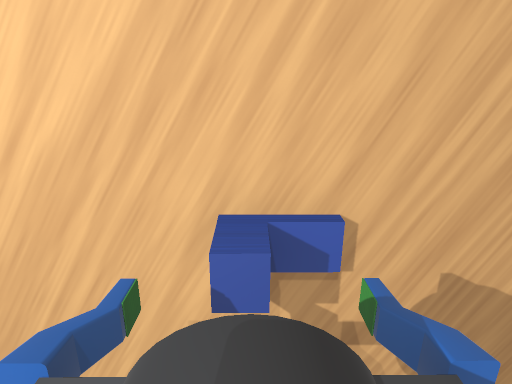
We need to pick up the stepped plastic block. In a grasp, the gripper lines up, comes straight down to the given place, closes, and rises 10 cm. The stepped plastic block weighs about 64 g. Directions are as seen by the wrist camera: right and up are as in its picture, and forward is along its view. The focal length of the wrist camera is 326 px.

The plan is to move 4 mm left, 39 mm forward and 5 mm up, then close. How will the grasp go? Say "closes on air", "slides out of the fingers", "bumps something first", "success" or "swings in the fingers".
success
